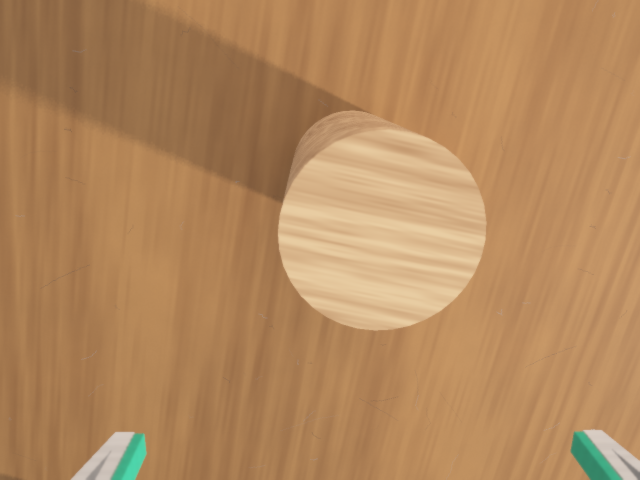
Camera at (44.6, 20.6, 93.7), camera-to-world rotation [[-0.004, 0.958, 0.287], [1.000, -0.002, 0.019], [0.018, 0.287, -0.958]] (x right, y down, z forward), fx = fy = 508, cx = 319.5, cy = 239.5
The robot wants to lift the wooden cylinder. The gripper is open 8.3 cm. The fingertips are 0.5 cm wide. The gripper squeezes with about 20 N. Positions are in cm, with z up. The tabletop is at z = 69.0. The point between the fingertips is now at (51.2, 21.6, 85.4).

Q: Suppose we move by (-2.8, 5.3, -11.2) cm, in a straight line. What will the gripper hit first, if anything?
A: The wooden cylinder

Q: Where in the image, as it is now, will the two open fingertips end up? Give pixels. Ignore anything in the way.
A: (365, 189) and (575, 190)

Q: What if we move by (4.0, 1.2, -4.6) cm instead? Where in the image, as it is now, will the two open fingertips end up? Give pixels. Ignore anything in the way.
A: (245, 451) and (516, 450)

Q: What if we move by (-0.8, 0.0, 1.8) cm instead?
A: (105, 476) and (634, 472)

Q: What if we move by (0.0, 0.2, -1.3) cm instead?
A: (172, 401) and (549, 400)

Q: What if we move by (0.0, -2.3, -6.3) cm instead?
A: (135, 307) and (400, 307)

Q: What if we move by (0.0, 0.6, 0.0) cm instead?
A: (178, 442) and (602, 440)
